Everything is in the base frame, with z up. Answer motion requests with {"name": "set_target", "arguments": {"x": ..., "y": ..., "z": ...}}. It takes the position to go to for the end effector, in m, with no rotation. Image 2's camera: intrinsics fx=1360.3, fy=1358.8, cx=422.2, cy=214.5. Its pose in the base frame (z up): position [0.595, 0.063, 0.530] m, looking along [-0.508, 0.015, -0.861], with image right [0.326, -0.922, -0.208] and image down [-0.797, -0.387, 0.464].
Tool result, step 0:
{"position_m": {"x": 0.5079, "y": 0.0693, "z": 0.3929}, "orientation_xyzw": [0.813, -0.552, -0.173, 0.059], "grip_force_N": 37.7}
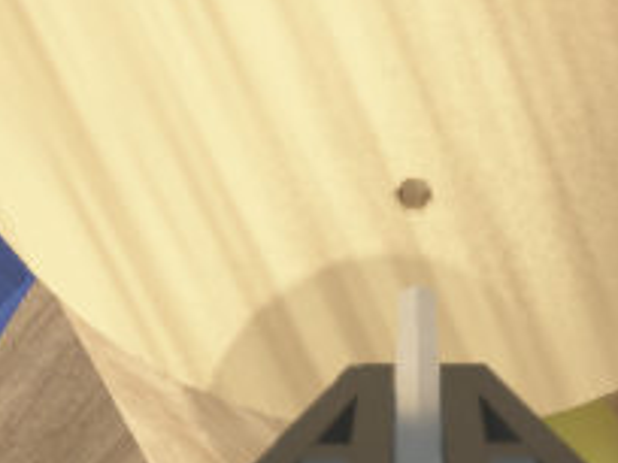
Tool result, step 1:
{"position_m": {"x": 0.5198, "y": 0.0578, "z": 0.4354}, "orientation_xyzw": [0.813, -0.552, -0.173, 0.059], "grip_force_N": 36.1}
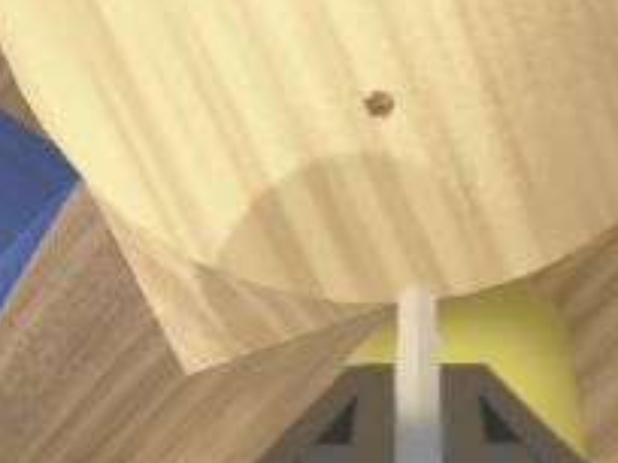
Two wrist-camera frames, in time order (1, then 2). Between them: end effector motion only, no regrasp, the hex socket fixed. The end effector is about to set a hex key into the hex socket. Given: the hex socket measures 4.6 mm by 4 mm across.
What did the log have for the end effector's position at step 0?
{"x": 0.5079, "y": 0.0693, "z": 0.3929}
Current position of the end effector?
{"x": 0.5198, "y": 0.0578, "z": 0.4354}
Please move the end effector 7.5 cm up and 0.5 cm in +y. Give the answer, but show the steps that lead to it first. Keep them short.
Now at {"x": 0.5198, "y": 0.0578, "z": 0.4354}
Move by {"x": 0.0000, "y": 0.0050, "z": 0.0750}
x: 0.5198 + 0.0000 = 0.5198
y: 0.0578 + 0.0050 = 0.0628
z: 0.4354 + 0.0750 = 0.5104
=> {"name": "set_target", "arguments": {"x": 0.5198, "y": 0.0628, "z": 0.5104}}
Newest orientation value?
[0.813, -0.552, -0.173, 0.059]
